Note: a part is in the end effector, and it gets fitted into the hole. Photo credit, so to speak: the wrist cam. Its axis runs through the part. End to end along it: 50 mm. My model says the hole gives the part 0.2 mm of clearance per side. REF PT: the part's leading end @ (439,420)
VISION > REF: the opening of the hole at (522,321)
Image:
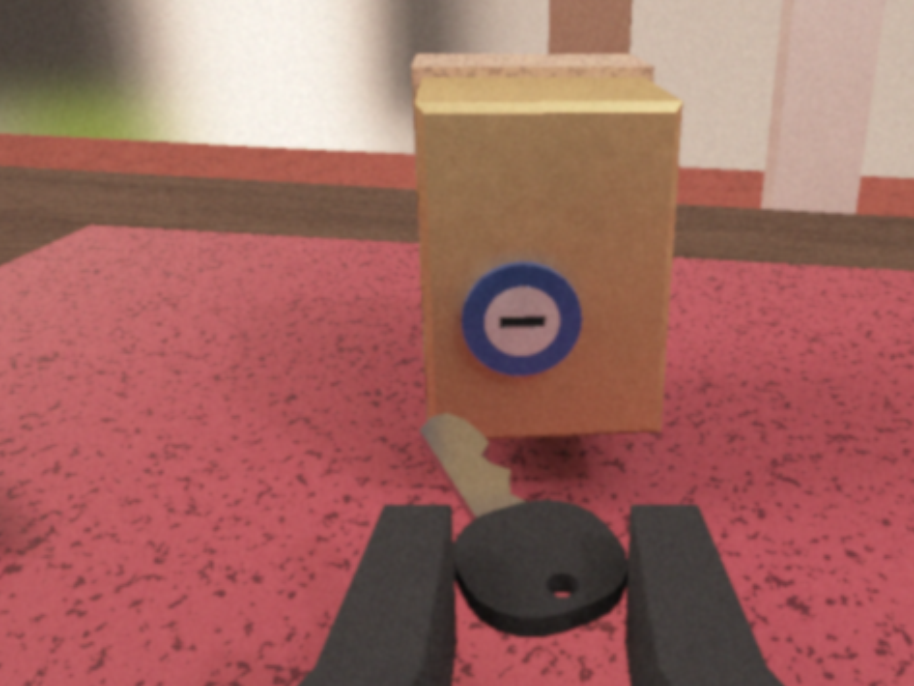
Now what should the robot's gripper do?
Tilt the part's tail end 20.2° left, pivoting on its tip. Shift the part 16.3 mm right and 4.3 mm to the near side. Then slide it straight in.
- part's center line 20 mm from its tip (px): (484,483)
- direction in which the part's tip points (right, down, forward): [-0.43, -0.32, 0.84]
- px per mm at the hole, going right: 5.0
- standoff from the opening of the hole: 28.3 mm
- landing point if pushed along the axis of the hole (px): (442,347)
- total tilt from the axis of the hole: 20.3°
